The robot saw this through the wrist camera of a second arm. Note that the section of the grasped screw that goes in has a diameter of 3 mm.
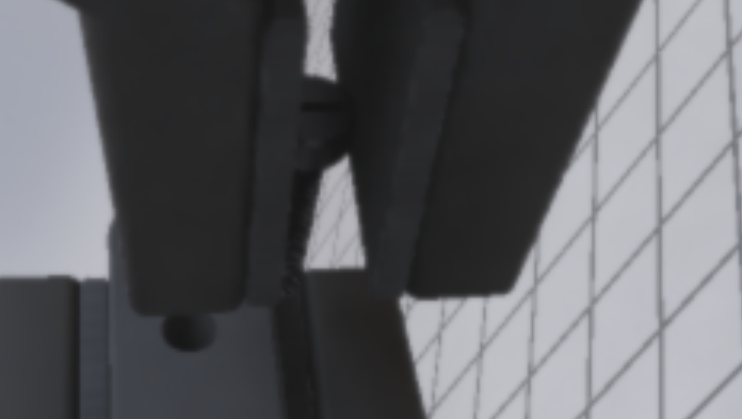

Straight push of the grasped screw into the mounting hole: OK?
Not yet. Tilt the grasped screw's rear end 4° left and 9° away from the camera, pivoting on its leading end. Move the grasped screw 6 mm left and 3 mm toward the camera. Then guide it straight in.
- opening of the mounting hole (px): (189, 329)
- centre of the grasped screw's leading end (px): (279, 280)
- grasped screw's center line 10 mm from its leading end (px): (295, 194)
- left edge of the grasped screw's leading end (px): (257, 279)
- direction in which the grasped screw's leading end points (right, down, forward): [-0.04, 0.67, 0.75]
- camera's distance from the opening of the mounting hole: 12.2 cm
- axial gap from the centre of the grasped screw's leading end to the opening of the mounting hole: 2 mm
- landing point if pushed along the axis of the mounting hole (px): (278, 302)
